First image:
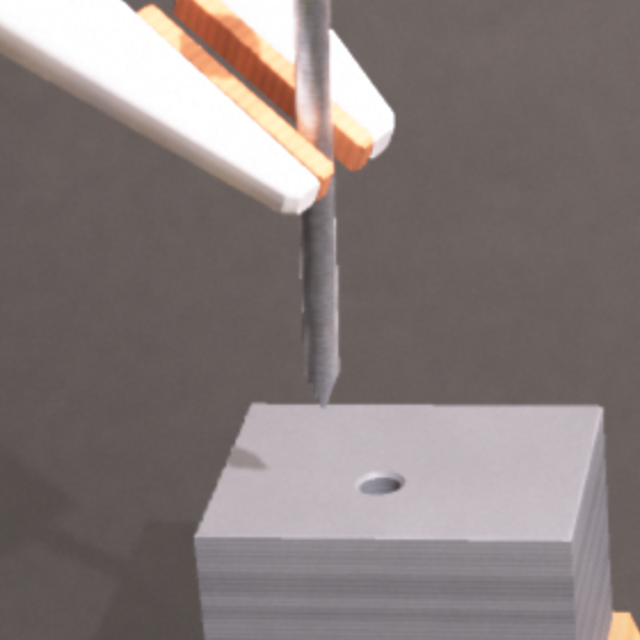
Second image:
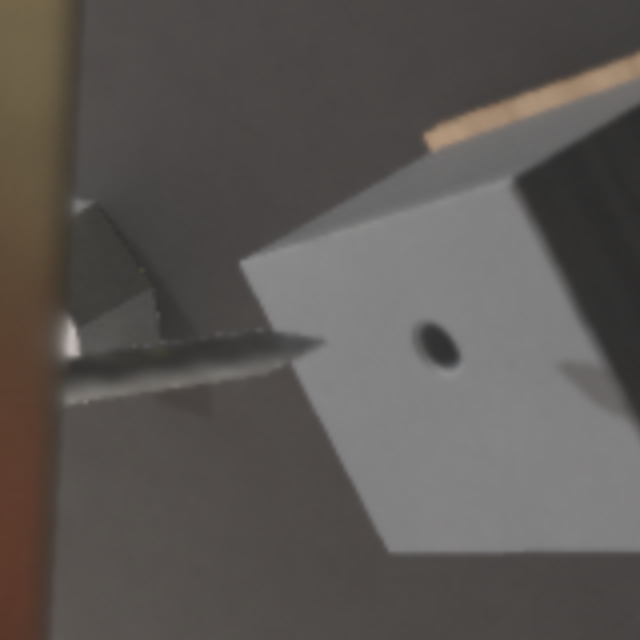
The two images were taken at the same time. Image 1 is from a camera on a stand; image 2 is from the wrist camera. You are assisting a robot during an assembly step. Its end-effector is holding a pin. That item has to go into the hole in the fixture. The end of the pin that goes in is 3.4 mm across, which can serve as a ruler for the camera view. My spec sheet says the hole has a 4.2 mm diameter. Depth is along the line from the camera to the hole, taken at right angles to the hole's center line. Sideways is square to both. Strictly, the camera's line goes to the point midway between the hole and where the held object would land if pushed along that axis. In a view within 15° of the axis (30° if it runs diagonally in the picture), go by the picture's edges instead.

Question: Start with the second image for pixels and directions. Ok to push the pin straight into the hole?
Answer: Not yet. Swing the pin's rear end 21° down in the image and 2° towards the camera, pivoting on its tip. Shift the pin 5.0 mm down in the image and 5.1 mm away from the camera. Then slide it straight in.
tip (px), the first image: (322, 406)
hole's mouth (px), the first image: (379, 483)
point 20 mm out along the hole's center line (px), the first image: (365, 302)
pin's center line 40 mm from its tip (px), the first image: (313, 99)
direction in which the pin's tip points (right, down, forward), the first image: [-0.01, 0.66, 0.75]
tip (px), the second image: (323, 342)
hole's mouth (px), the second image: (436, 349)
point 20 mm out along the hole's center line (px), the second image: (247, 468)
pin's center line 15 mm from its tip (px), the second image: (138, 369)
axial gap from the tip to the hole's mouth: 11.5 mm
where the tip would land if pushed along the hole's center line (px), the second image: (432, 276)
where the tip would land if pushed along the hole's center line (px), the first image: (331, 509)

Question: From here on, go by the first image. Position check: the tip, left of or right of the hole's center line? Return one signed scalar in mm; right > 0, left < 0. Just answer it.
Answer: -5.0

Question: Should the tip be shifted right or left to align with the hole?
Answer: right
